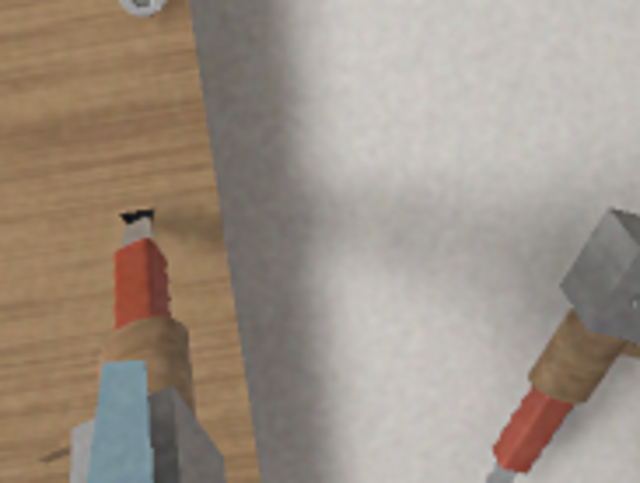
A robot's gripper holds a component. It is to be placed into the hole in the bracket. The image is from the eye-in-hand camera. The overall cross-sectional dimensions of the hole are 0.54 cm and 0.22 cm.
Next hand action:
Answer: Roll the component 19.2° clockwise, as seen from its rear end. Then guide it straight in.
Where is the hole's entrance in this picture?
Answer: [138, 217]
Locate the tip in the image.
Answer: [138, 223]
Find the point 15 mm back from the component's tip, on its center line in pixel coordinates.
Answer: [141, 287]
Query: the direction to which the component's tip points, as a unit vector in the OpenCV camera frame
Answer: [-0.02, -0.52, 0.85]
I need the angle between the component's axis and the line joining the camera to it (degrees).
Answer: 33.2
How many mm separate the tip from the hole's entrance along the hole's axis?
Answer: 1.6 mm
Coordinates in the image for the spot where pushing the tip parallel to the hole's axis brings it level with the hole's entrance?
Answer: [138, 217]
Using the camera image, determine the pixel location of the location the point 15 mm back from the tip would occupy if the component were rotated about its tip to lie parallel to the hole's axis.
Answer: [141, 287]
